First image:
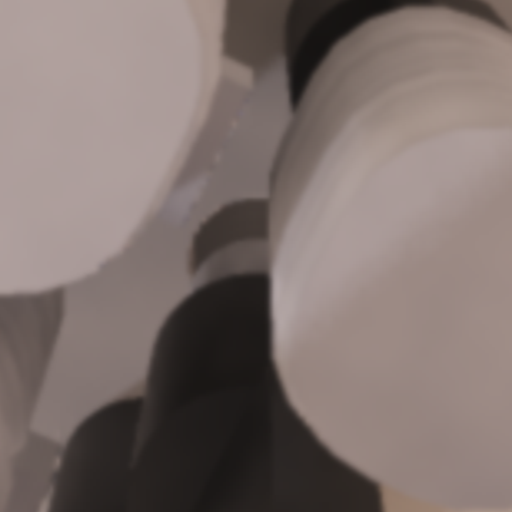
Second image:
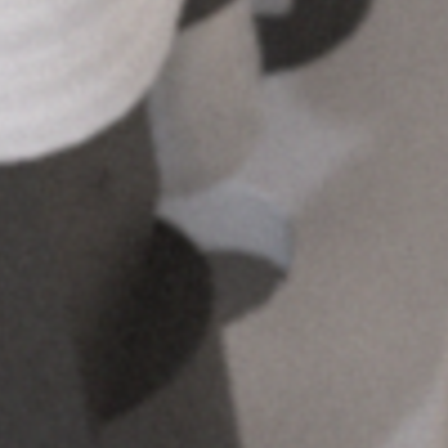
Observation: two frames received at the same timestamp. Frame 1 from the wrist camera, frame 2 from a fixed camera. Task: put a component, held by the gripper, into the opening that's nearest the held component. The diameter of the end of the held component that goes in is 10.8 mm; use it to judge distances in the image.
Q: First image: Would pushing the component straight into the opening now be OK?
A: Yes. It's lined up and straight, so push it straight in.
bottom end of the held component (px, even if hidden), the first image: [256, 302]
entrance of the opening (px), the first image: [256, 262]
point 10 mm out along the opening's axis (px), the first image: [257, 301]
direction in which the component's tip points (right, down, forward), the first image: [0.01, -0.18, 0.98]
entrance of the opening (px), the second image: [199, 255]
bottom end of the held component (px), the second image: [176, 132]
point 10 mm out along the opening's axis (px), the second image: [179, 140]
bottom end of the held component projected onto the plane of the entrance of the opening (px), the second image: [197, 254]
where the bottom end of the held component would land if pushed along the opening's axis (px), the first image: [255, 261]
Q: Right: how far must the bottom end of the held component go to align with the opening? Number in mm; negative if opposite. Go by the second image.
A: +0.1
